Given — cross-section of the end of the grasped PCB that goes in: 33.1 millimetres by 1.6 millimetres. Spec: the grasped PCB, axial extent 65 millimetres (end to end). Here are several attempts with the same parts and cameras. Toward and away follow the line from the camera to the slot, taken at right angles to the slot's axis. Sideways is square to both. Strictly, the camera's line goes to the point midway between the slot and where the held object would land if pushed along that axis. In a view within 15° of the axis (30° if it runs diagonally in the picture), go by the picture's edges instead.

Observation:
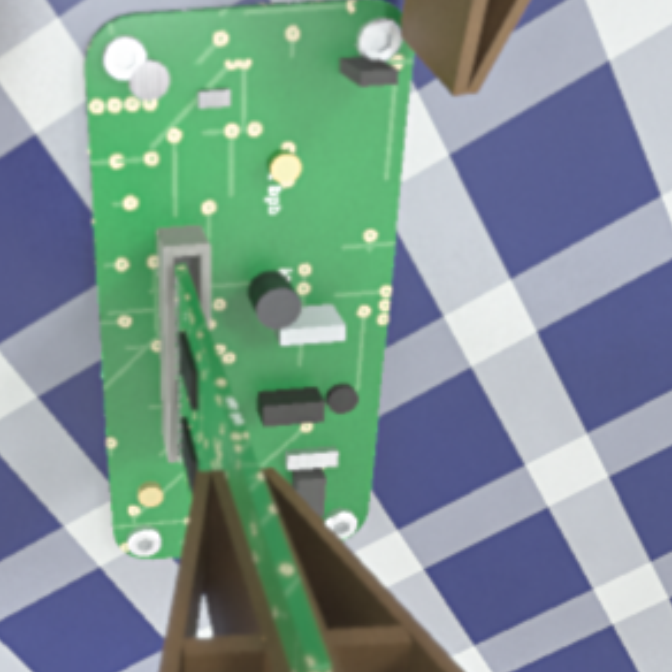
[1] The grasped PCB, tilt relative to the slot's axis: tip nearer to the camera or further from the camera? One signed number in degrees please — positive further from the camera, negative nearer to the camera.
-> 0
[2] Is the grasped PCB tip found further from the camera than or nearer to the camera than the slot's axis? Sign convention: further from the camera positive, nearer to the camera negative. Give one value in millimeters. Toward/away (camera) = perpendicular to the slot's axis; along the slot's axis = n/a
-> -0.4
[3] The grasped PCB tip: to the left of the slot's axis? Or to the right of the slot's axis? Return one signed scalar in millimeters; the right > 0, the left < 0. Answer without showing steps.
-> -1.1
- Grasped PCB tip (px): [181, 361]

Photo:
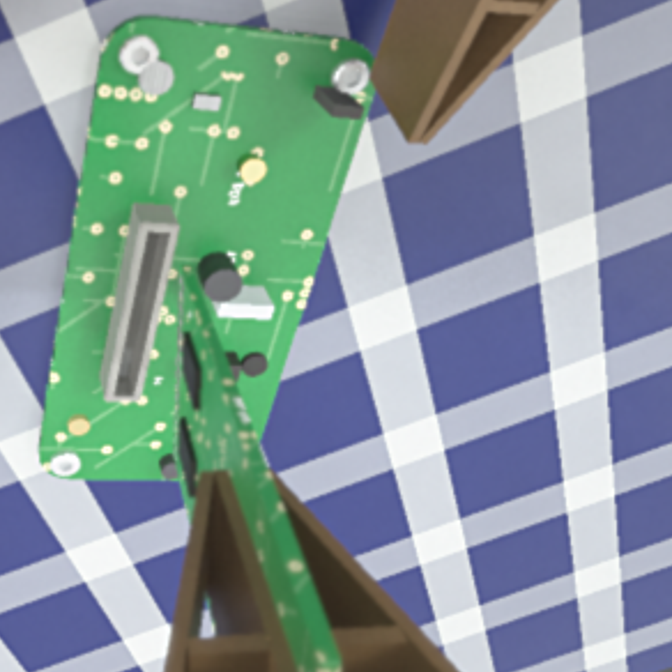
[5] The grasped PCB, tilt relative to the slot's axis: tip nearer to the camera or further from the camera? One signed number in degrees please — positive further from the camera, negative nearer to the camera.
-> 7
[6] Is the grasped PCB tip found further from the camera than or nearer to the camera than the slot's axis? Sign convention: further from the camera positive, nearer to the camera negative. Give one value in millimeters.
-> -5.3
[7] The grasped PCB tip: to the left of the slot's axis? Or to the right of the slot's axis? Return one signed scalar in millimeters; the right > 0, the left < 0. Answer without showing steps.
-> 4.2
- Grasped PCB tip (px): [181, 362]

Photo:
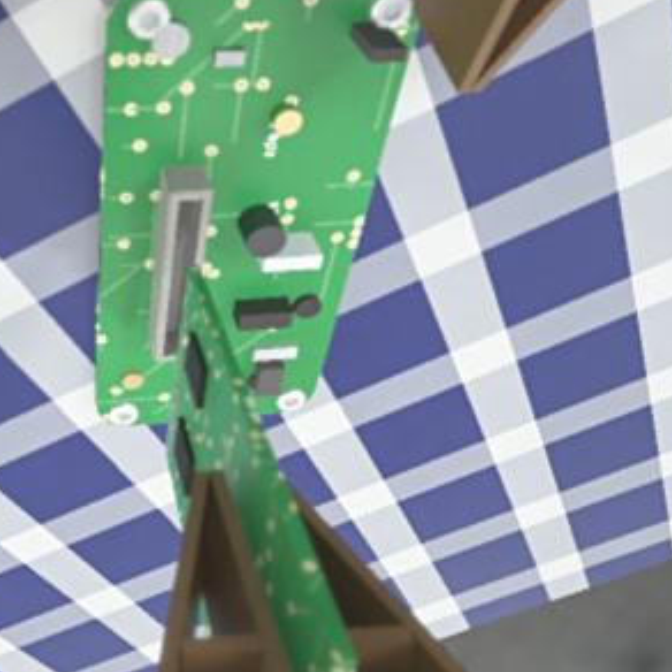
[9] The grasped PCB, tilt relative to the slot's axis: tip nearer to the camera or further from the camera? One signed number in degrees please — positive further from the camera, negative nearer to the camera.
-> 16
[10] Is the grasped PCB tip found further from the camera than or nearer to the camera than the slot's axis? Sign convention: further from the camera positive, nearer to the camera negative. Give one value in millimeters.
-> -1.3
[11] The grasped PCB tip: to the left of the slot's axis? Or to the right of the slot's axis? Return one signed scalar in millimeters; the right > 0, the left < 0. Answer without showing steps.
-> -3.4
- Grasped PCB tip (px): [181, 362]

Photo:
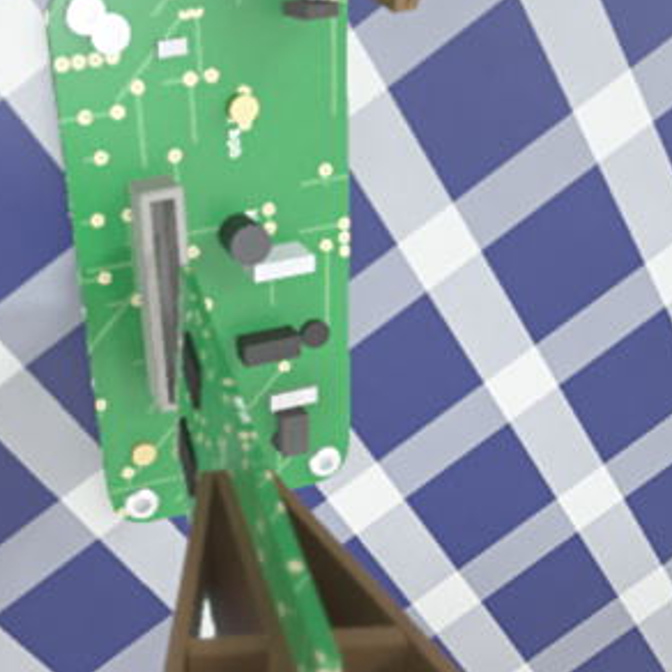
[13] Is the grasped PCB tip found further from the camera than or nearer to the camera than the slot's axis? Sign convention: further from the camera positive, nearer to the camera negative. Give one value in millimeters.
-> 5.1
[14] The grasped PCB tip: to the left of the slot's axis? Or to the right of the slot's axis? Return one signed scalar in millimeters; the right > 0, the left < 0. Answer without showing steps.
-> -3.4
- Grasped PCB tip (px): [181, 362]

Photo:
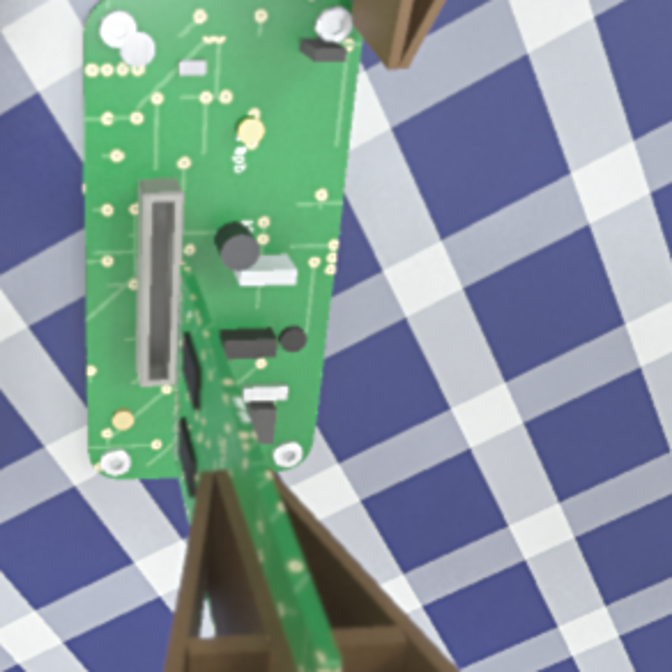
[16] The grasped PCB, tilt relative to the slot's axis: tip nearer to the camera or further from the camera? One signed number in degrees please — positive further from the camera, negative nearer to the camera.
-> 0
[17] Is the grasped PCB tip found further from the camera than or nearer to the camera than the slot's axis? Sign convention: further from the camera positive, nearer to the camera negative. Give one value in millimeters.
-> -0.4
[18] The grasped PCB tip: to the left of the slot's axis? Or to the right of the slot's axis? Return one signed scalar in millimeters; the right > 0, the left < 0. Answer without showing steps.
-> 0.1
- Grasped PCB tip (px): [181, 362]

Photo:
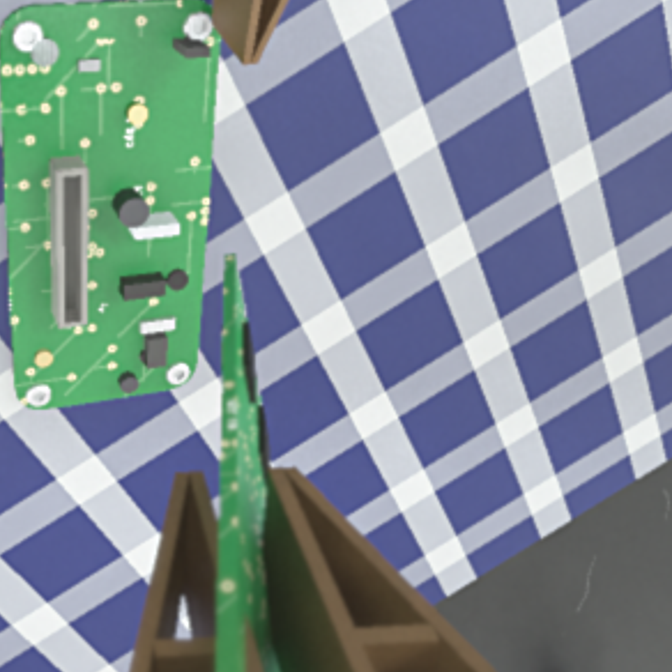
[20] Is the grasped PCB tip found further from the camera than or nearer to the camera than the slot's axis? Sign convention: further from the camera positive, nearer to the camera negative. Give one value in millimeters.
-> -4.6
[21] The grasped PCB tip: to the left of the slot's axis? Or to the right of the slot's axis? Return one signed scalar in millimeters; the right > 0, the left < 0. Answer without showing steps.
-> 17.6
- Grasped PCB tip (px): [246, 348]

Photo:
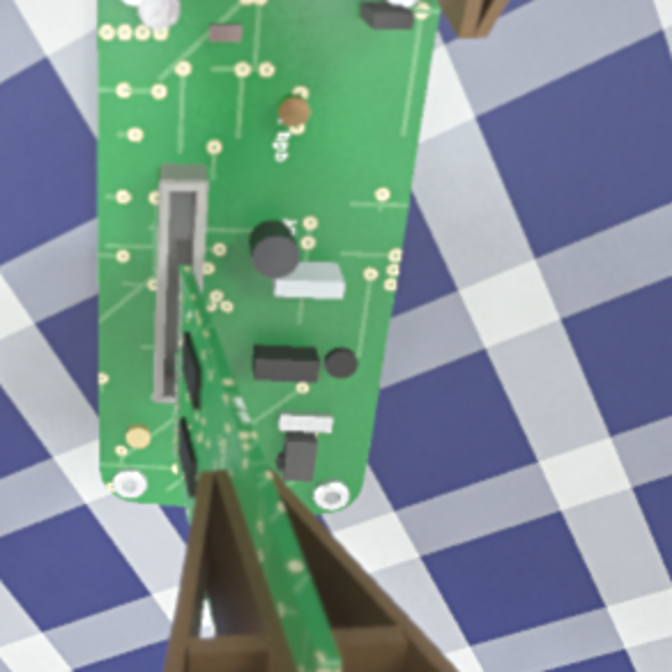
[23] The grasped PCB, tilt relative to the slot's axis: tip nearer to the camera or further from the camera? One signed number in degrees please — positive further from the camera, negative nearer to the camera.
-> 0
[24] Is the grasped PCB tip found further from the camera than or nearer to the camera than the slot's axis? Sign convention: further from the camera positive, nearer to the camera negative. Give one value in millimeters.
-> 8.9
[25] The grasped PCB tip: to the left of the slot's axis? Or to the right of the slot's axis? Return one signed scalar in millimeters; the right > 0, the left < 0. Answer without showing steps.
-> 0.3
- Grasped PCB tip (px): [181, 362]

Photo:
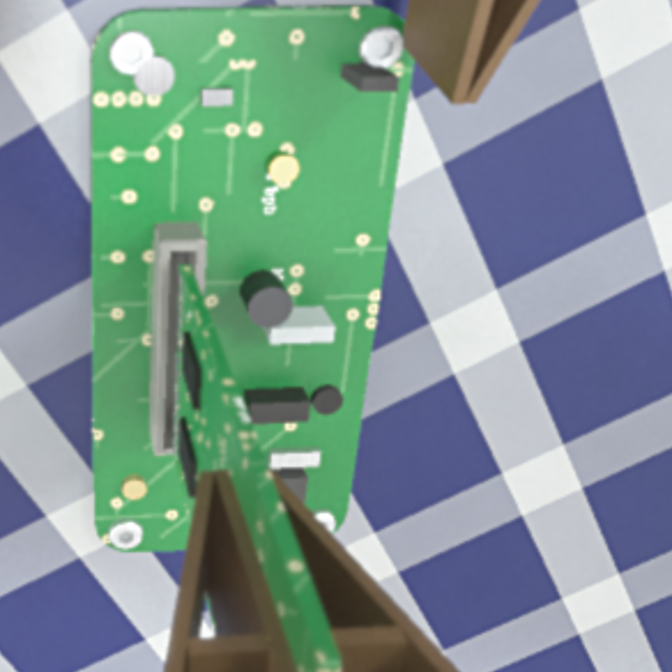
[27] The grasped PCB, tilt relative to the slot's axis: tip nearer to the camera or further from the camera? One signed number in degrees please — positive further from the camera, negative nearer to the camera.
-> 0
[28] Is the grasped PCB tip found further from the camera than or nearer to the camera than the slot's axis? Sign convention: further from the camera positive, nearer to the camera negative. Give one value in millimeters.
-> 0.0
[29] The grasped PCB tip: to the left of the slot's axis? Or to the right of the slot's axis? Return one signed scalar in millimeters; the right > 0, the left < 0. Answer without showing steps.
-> 0.0
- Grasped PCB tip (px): [181, 362]
